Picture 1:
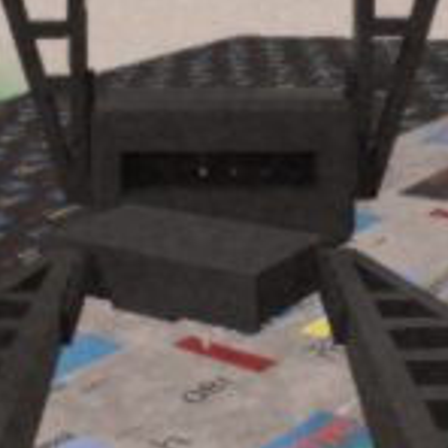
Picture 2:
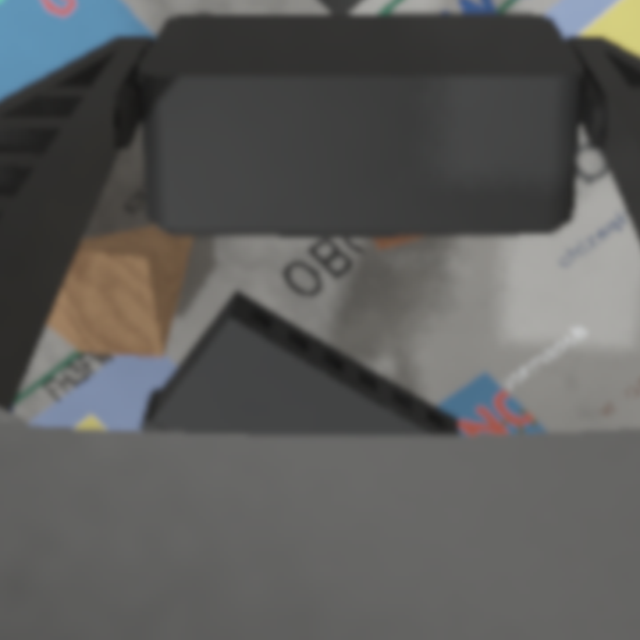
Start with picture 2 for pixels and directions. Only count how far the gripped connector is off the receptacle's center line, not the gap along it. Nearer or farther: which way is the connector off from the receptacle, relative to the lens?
Farther
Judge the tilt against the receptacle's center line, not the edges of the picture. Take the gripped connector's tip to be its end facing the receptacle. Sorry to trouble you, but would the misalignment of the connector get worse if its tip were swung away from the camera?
No
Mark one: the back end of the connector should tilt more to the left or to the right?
right
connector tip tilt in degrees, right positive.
35
